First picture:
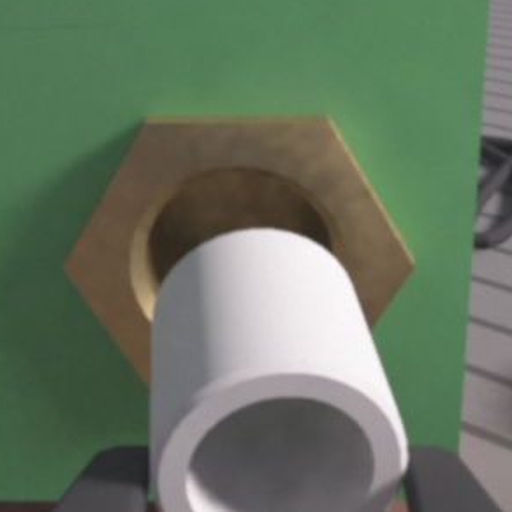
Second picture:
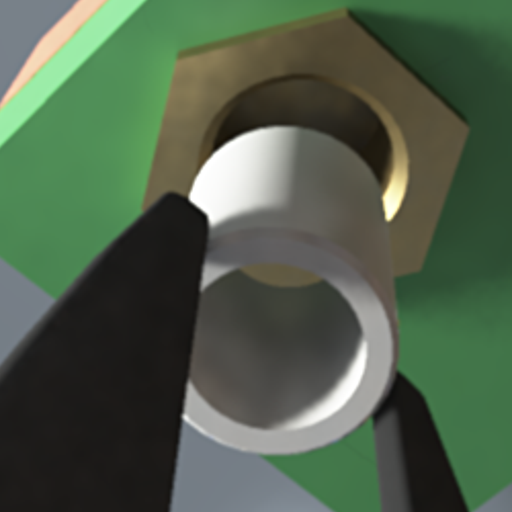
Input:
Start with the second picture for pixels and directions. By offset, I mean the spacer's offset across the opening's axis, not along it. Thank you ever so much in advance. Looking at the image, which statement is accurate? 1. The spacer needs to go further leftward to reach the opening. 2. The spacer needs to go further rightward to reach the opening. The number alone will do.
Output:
2
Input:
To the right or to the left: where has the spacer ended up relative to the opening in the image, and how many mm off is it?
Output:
To the left, 2.4 mm
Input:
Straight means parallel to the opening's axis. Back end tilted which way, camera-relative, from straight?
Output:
Toward the camera.
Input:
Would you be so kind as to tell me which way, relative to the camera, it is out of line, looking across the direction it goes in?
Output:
Toward the camera
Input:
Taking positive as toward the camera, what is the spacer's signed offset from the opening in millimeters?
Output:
+1.7 mm
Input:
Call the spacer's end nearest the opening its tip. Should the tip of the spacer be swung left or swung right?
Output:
It should be swung left.
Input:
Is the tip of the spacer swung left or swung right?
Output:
It's swung right.
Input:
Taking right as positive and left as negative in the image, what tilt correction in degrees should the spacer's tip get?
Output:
-3°
